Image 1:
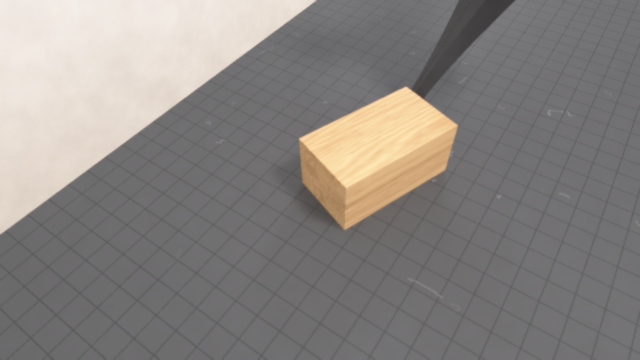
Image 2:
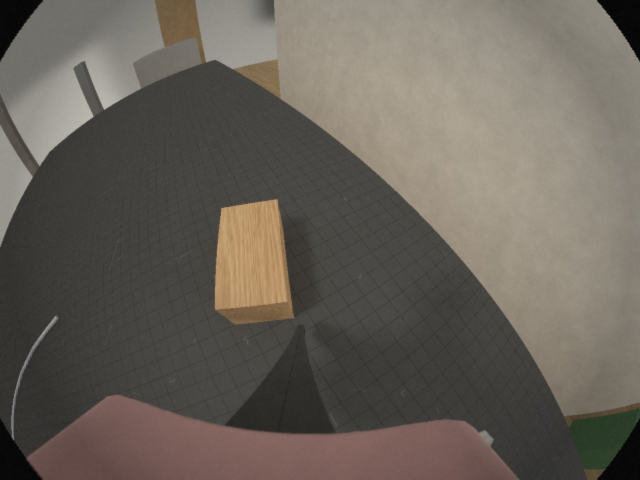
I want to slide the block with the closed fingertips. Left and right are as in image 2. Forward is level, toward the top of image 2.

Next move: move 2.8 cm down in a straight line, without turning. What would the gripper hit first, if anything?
The table
